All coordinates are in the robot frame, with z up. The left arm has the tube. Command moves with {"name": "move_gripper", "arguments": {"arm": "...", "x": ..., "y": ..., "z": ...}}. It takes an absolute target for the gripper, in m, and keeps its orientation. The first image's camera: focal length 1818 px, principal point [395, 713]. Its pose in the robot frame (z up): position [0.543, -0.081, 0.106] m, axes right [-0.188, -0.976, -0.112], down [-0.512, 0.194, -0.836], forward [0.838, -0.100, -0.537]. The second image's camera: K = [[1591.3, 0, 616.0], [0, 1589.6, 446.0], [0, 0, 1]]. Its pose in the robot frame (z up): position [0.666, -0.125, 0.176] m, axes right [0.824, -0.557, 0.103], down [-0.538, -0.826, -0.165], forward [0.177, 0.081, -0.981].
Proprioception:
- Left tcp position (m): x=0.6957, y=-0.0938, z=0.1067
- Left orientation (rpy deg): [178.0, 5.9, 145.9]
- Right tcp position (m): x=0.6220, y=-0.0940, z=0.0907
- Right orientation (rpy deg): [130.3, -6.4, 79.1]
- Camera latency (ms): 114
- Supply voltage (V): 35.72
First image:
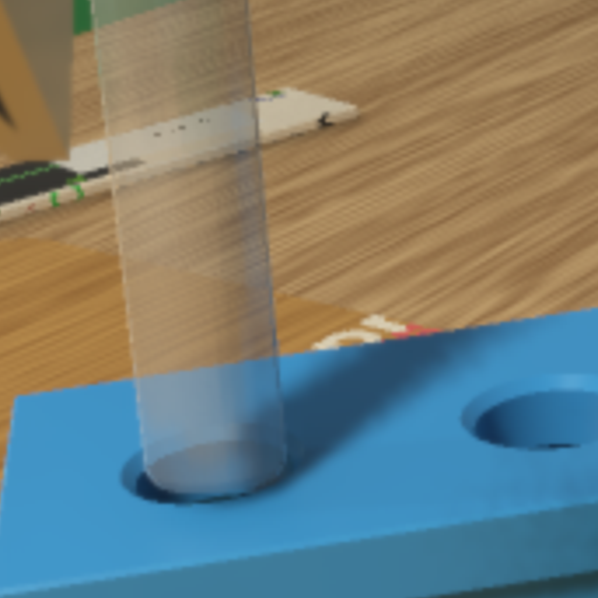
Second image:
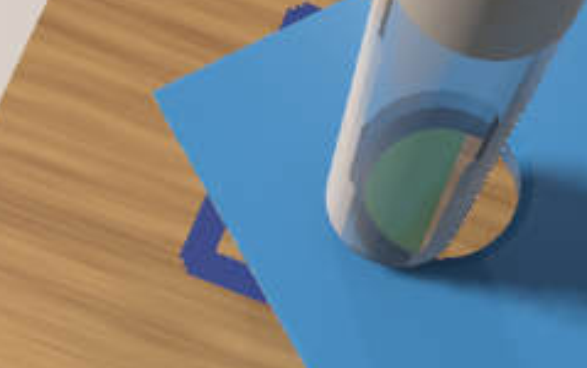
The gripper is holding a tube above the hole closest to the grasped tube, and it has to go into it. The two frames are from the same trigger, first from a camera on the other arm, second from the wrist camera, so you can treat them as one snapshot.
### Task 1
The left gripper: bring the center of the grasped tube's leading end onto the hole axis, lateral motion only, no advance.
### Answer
{"name": "move_gripper", "arguments": {"arm": "left", "x": 0.7005, "y": -0.0937, "z": 0.1067}}
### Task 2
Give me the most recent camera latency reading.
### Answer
114 ms
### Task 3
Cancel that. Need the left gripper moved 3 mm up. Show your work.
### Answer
Now at x=0.6957, y=-0.0938, z=0.1067
Move by x=0.0000, y=0.0000, z=0.0030
x: 0.6957 + 0.0000 = 0.6957
y: -0.0938 + 0.0000 = -0.0938
z: 0.1067 + 0.0030 = 0.1097
So: {"name": "move_gripper", "arguments": {"arm": "left", "x": 0.6957, "y": -0.0938, "z": 0.1097}}
